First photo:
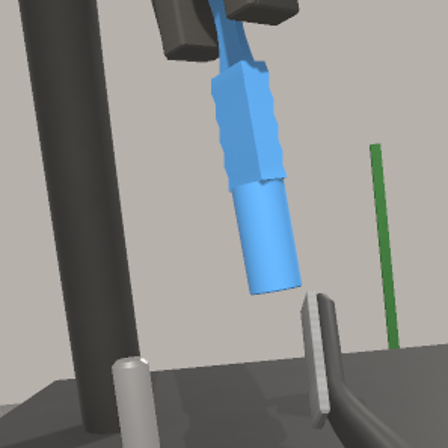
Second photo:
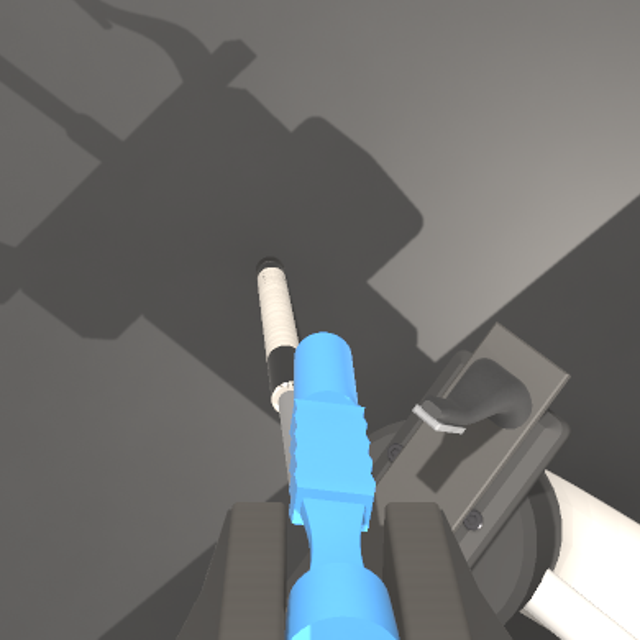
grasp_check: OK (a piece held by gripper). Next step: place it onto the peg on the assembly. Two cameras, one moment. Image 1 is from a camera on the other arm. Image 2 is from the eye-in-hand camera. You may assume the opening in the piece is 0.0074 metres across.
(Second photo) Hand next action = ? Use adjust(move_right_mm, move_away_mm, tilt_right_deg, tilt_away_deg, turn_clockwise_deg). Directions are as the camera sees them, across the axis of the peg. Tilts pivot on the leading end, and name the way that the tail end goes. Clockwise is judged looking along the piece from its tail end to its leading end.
adjust(-9.0, 37.1, 5, 1, 0)
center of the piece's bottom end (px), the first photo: (276, 290)
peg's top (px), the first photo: (129, 359)
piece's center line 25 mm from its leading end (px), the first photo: (255, 175)
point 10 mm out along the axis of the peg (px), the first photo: (121, 306)
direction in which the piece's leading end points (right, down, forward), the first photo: [0.18, 0.98, 0.05]
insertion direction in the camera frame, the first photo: [0.13, 0.99, 0.12]
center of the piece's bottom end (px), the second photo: (322, 358)
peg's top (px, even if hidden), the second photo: (307, 502)
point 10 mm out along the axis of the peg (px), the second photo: (312, 532)
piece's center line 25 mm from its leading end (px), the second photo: (327, 426)
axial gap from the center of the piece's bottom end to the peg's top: 7.0 mm
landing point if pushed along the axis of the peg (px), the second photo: (319, 342)
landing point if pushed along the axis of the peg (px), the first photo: (279, 322)

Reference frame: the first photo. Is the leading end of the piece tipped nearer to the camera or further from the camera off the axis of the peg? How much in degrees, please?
nearer, 4 deg

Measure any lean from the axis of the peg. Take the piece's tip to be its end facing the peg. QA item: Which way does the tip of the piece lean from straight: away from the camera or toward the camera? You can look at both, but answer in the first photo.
The tip leans 4° toward the camera.
